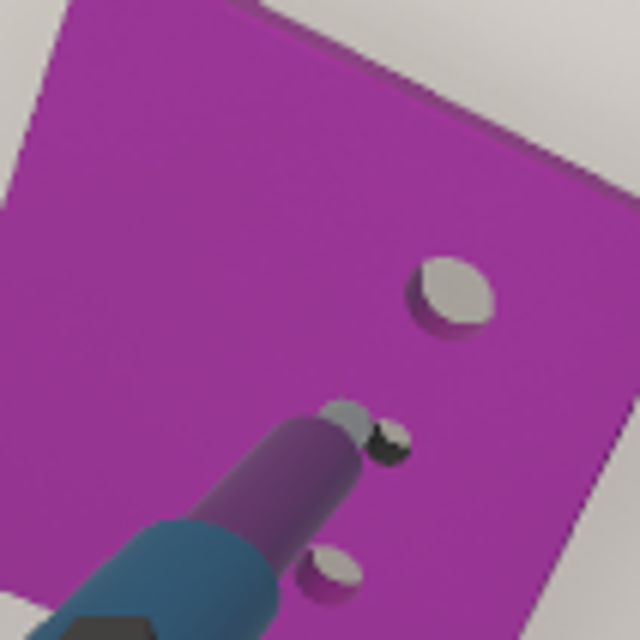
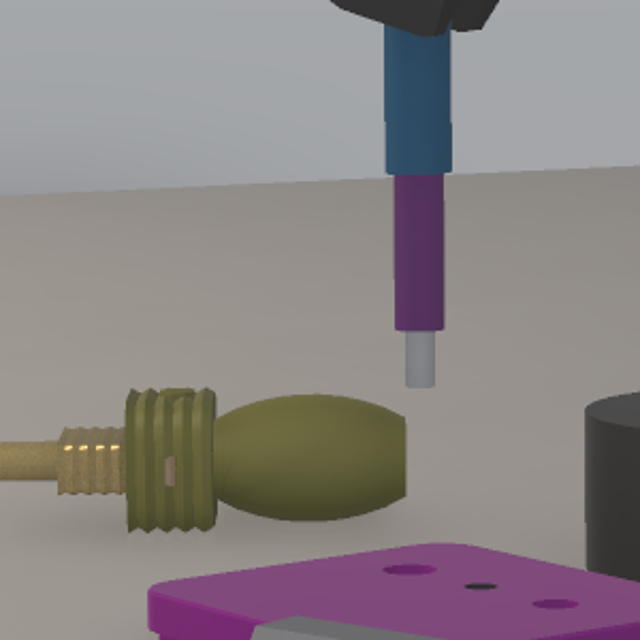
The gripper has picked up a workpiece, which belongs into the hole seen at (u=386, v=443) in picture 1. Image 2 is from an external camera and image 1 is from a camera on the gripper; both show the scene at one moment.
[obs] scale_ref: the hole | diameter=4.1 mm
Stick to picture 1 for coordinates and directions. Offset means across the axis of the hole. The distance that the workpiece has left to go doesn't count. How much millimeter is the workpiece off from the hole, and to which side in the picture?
5.2 mm to the right
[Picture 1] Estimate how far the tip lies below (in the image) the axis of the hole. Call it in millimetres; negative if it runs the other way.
-9.8
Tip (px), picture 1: (346, 422)
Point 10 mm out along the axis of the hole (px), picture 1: (350, 487)
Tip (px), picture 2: (420, 386)
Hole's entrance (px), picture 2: (481, 586)
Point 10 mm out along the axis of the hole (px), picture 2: (480, 504)
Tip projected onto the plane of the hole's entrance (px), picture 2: (422, 573)
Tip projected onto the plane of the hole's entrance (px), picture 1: (433, 327)
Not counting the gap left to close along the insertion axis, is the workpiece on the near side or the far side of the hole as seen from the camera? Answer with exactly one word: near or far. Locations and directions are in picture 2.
far
